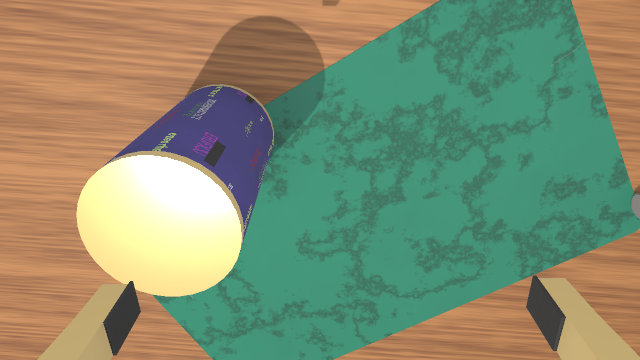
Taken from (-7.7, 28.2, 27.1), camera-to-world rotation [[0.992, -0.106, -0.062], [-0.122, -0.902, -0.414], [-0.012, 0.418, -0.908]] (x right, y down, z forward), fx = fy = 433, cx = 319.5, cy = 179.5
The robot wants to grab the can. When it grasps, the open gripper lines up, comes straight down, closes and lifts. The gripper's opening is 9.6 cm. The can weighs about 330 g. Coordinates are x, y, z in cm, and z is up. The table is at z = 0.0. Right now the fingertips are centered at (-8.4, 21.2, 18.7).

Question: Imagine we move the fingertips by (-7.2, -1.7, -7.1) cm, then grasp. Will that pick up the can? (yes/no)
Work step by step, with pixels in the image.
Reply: Open fingertips: (50, 231) and (277, 227)
Their height above the table: 11.6 cm
Way in: clear.
The fingers overlap it by 0.6 cm from their tips.
Width at the pads: 6.4 cm
Once gripped, the pads press on it head-on.
Weight: about 330 g
Center of mass: (199, 171), 0.3 cm horizontally from the middle of where it's gripped
The pads can hold that.
Answer: yes
